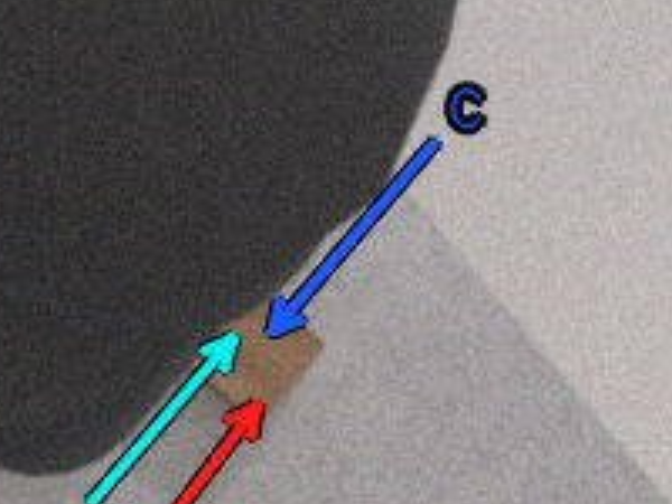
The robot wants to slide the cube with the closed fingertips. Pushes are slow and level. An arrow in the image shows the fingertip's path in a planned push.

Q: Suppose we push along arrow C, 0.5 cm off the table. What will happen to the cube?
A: It slides along with almost no turn.
